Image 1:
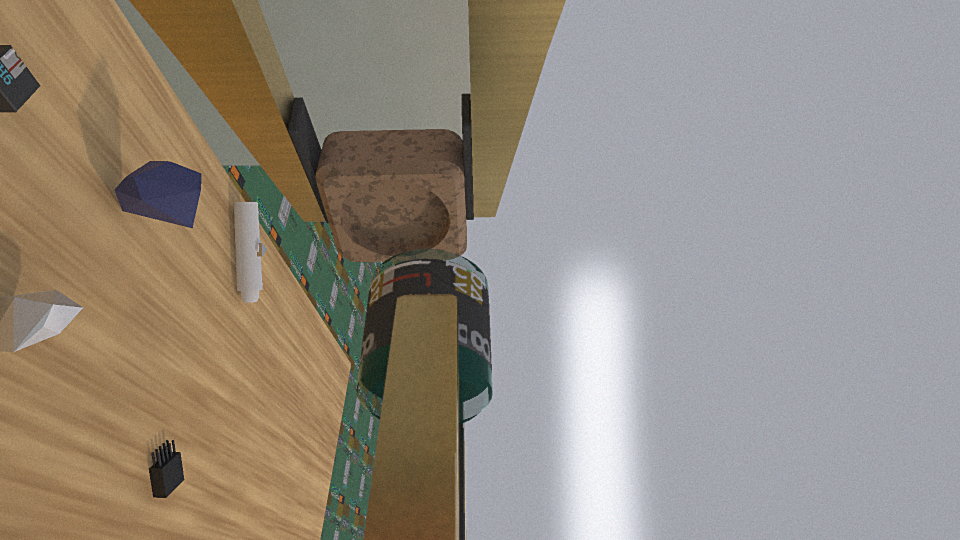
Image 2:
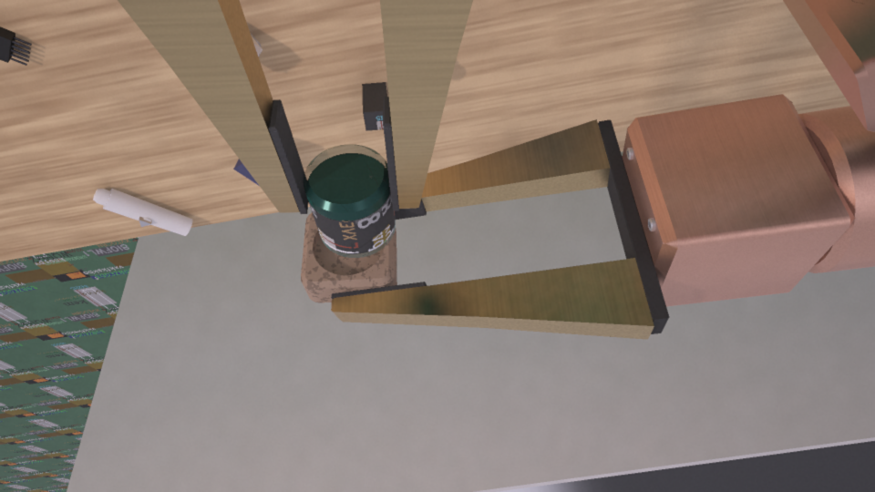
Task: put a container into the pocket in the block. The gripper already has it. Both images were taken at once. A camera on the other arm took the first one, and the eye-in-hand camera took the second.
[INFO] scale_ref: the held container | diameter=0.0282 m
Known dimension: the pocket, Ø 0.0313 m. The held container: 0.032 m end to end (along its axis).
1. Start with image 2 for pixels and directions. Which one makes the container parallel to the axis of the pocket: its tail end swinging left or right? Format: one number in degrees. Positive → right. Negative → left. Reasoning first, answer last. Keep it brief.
Leading end at (358, 227)
30 mm back along its center line: (347, 177)
If it were straight, that would be at (345, 177)
The difference has a component of 1.8 px right
At about 3.11 px/mm, that's 1.8 / 3.11 = 0.6 mm
Its tail end leans asin(0.6 / 30) = 1° that way, so its leading end points left
Final answer: -1

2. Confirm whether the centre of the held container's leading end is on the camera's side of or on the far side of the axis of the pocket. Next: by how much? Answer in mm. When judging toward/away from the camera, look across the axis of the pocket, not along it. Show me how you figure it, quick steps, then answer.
Image 2: leading end at (358, 227), pocket at (348, 243)
Image 1: leading end at (429, 282), pocket at (395, 220)
Let g be the gap along the axis, d the offset away from image 2's camera, and s the offset to the right in image 2
s ≈ 5.2 mm
In image 2 it looks 4.6 mm out along the axis: 0.54 g + 0.84 d - 0.02 s = 4.6
In image 1 it looks 9.7 mm across the axis (right is positive): -0.9 d - 0.43 s = 9.7
Solving: g = 29.3 mm, d = -13.3 mm
Final answer: 13.3 mm to the camera's side

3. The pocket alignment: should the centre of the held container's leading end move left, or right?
left
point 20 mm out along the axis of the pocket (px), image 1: (390, 275)
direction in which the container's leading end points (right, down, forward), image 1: [-0.02, -0.76, 0.65]
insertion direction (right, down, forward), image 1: [-0.02, -0.77, 0.64]
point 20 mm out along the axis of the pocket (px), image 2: (341, 217)
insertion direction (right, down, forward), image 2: [0.01, 0.51, 0.86]
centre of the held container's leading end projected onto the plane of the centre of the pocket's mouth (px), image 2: (368, 265)
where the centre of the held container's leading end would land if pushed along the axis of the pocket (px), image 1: (433, 198)
